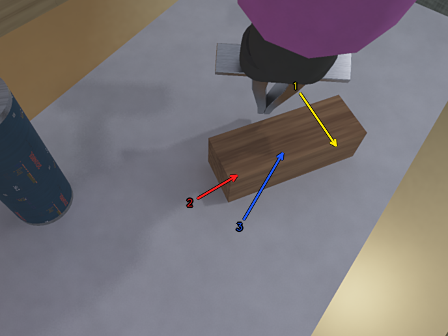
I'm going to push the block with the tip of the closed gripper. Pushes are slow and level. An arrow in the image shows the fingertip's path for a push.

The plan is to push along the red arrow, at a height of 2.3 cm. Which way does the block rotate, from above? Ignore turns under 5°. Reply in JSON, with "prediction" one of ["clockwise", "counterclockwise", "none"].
{"prediction": "none"}
